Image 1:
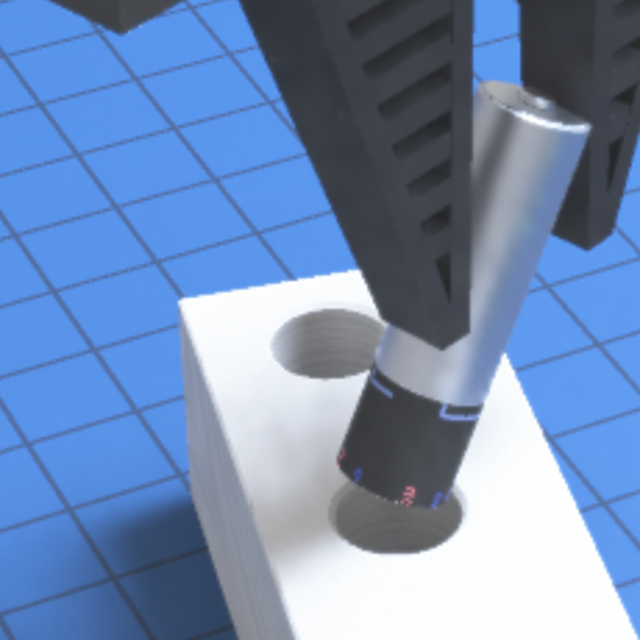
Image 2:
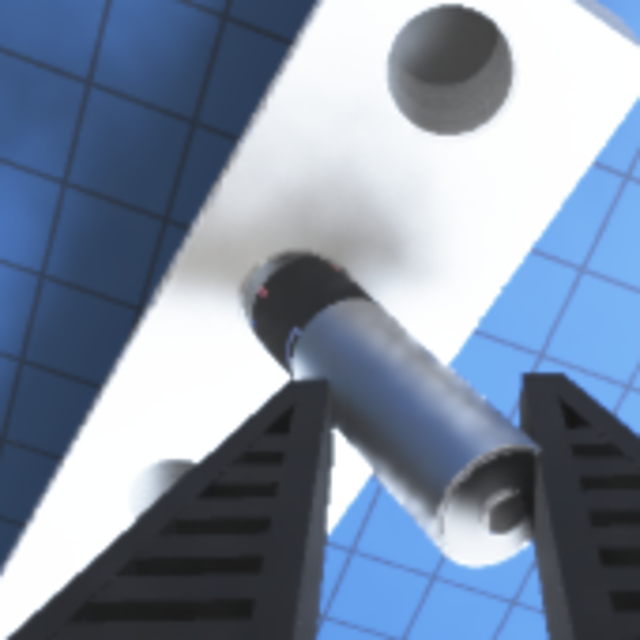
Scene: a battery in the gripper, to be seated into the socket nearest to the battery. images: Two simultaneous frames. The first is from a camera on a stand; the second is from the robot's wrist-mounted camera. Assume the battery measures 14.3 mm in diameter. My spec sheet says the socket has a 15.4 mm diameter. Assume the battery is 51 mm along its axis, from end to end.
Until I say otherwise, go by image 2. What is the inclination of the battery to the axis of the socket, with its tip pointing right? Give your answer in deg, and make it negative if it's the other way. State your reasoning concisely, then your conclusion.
Tip at [302, 308]
50 mm back along its center line: [500, 508]
If it were straight, that would be at [259, 513]
The difference has a component of 238.0 px right
At about 10.31 px/mm, that's 238.0 / 10.31 = 23.1 mm
Its back end leans asin(23.1 / 50) = 28° that way, so its tip points left
Answer: -28

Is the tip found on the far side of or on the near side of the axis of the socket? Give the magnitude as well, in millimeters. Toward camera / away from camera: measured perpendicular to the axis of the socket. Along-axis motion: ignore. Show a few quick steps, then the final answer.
Image 2: tip at [302, 308], socket at [300, 310]
Image 1: tip at [391, 482], socket at [398, 510]
Let g be the gap along the axis, d the offset away from image 2's camera, and s the offset to the right in image 2
s ≈ 0.1 mm
In image 2 it looks -0.3 mm out along the axis: 0.39 g + 0.92 d = -0.3
In image 1 it looks 3.4 mm out along the axis: 0.78 g - 0.53 d + 0.33 s = 3.4
Solving: g = 3.2 mm, d = -1.7 mm
Answer: 1.7 mm to the near side
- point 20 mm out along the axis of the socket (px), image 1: [394, 376]
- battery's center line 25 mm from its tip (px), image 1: [462, 294]
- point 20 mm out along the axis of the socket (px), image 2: [287, 375]
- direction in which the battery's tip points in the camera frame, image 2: [-0.46, -0.50, 0.73]
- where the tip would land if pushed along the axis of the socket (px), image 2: [304, 299]
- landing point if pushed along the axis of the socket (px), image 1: [391, 503]

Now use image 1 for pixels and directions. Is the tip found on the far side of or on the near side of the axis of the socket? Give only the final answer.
far side
